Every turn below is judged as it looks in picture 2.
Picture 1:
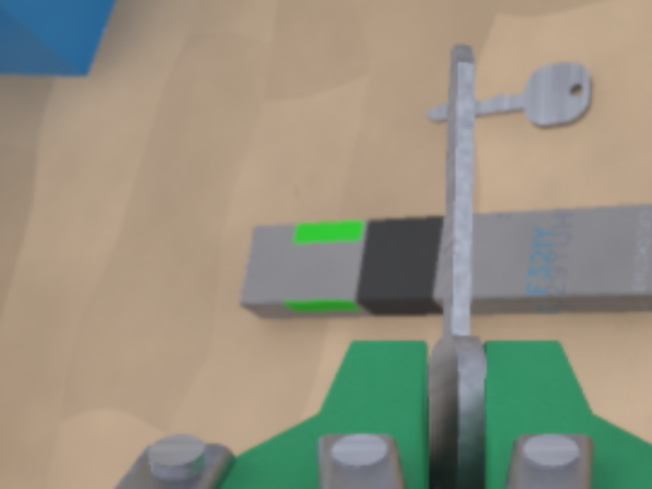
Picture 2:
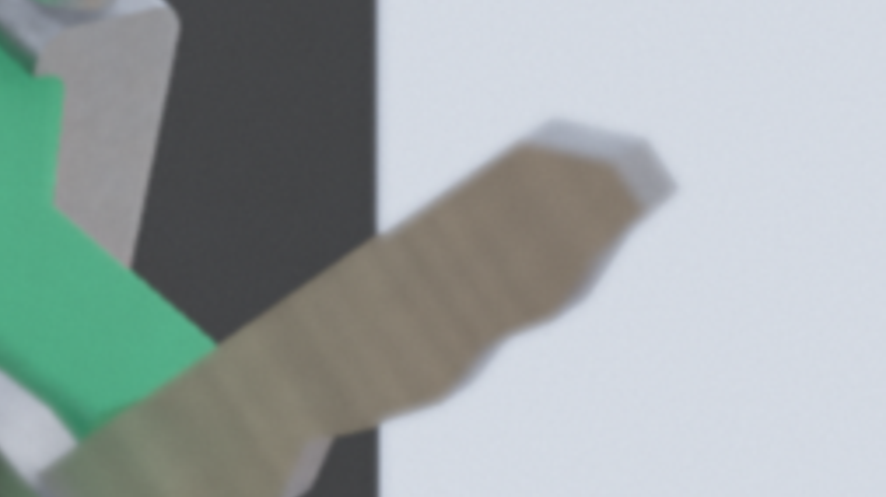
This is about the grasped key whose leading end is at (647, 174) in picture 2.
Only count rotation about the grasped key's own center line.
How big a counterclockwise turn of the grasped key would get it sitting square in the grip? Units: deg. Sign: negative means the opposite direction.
-12
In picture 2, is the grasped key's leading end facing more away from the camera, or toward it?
toward
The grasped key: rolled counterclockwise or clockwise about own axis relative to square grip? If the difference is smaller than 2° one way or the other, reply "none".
counterclockwise
